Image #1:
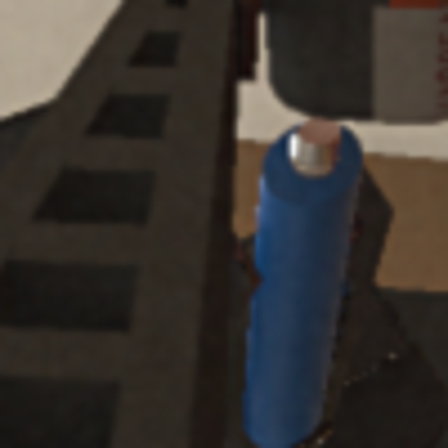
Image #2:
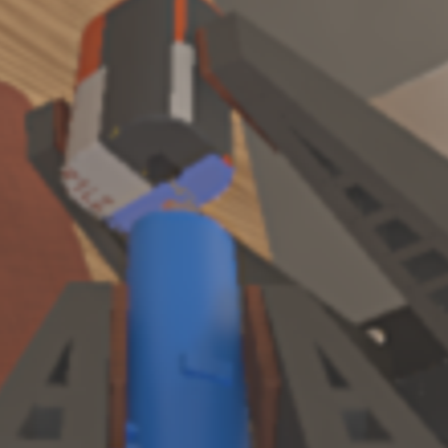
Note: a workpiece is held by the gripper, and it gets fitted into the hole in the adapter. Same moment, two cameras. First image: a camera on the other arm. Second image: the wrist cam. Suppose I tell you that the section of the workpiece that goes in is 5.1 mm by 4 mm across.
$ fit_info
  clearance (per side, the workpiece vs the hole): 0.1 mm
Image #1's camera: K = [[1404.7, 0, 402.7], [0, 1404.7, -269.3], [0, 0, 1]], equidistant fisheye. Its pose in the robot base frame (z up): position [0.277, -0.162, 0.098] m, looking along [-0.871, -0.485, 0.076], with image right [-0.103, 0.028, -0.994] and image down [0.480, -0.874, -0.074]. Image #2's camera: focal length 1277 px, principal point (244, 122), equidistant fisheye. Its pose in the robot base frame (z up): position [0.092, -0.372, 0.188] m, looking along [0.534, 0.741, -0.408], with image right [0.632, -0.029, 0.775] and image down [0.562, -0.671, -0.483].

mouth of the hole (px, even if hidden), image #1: (348, 62)
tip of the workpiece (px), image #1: (317, 127)
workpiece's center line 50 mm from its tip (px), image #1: (288, 367)
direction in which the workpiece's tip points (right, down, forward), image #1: [0.12, -0.83, -0.55]
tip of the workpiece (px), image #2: (180, 212)
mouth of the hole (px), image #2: (163, 168)
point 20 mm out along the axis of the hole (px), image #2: (158, 290)
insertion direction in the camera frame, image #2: [-0.01, -0.68, 0.73]
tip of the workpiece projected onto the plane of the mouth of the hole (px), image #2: (181, 152)
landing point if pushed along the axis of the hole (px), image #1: (314, 55)
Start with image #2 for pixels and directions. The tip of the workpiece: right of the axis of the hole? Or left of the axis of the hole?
right
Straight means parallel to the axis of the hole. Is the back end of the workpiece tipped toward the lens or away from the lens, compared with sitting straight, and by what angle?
Toward the lens, 8°
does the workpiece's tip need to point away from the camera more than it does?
no
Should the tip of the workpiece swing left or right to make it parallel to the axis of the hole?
right
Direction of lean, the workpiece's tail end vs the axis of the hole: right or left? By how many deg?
right, 2°
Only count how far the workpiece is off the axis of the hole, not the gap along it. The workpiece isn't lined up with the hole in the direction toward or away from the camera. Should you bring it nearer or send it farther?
Farther
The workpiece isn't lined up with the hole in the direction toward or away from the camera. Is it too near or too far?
Too near
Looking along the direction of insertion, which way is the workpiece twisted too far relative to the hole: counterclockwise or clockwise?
counterclockwise
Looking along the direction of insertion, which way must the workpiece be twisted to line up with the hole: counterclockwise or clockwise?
clockwise
